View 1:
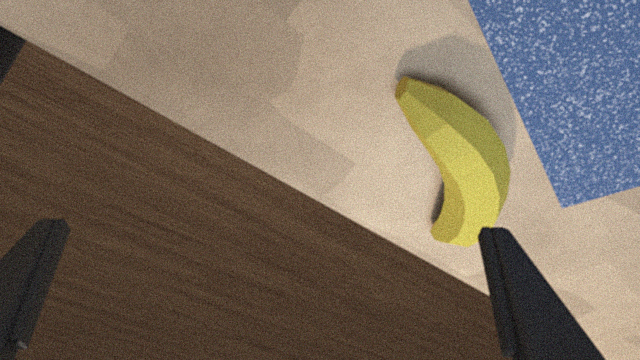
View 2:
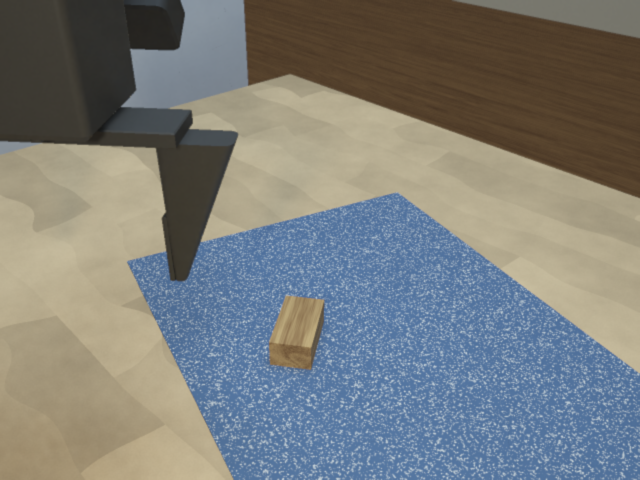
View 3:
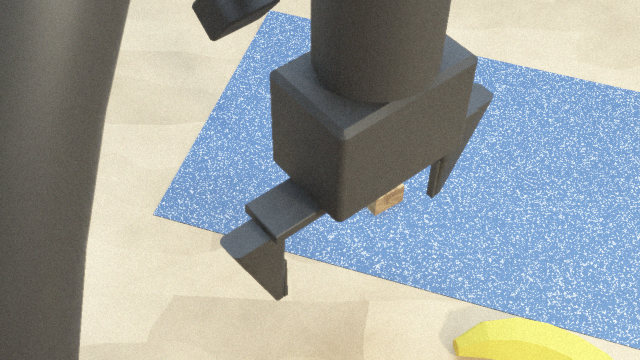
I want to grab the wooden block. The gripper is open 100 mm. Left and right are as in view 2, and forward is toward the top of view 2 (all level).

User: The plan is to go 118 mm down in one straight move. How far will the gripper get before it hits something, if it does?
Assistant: About 107 mm
